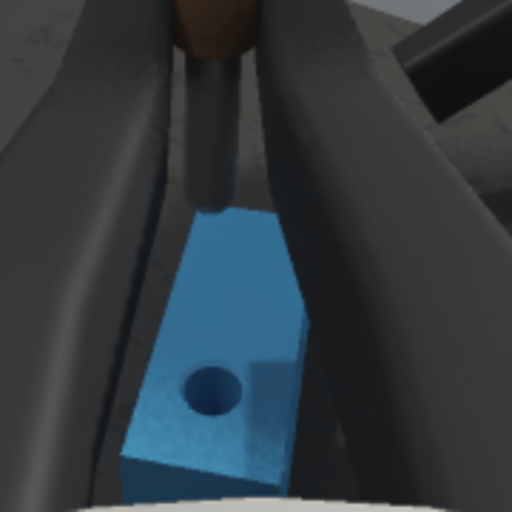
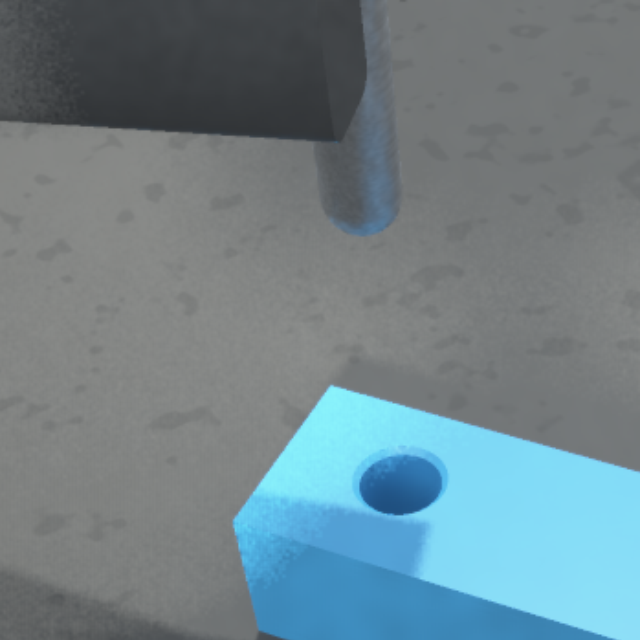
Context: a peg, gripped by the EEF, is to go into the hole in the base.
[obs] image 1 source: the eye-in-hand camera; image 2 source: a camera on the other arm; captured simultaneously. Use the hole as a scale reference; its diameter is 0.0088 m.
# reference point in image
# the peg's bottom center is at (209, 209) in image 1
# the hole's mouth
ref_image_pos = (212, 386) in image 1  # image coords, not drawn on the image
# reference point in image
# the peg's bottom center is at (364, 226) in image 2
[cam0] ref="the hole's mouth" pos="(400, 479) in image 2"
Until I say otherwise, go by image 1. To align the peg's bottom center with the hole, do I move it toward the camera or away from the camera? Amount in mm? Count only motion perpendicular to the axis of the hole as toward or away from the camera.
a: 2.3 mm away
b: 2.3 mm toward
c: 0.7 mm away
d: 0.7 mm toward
c
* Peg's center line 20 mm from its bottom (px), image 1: (212, 79)
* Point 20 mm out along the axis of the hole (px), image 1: (213, 277)
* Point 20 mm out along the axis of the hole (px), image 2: (382, 334)
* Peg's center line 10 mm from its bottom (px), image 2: (354, 133)
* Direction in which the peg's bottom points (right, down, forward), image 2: [-0.02, 0.64, 0.77]
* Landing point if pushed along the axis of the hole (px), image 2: (395, 475)
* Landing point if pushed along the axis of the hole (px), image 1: (208, 391)
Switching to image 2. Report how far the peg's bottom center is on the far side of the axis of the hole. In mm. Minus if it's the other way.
0.8
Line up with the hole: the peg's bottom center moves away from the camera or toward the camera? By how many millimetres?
0.8 mm toward
